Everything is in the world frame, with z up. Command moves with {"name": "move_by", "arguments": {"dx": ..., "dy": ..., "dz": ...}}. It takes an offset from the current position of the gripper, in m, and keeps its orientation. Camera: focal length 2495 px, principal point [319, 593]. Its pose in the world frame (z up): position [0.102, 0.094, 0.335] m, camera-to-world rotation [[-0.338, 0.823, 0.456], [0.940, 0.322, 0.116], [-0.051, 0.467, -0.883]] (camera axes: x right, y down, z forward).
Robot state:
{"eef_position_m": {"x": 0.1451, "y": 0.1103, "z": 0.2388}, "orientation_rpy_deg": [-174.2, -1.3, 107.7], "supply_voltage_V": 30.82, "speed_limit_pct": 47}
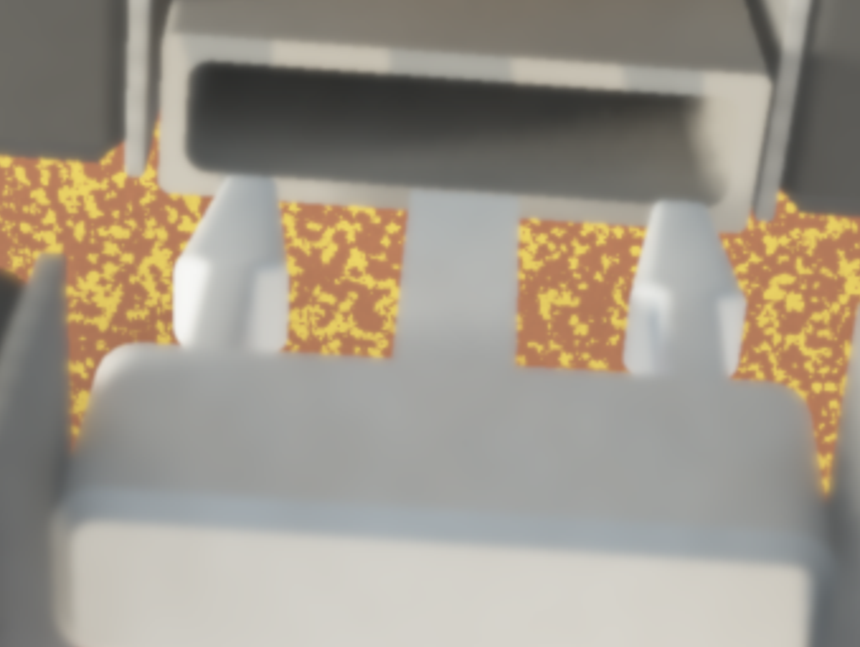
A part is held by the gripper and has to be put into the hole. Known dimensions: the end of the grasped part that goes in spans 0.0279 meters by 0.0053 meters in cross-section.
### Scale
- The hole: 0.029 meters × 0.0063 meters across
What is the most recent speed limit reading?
47%
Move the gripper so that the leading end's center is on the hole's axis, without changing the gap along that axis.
{"name": "move_by", "arguments": {"dx": -0.0039, "dy": -0.0016, "dz": 0.0004}}
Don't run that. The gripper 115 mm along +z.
{"name": "move_by", "arguments": {"dx": 0.0000, "dy": 0.0000, "dz": 0.1150}}
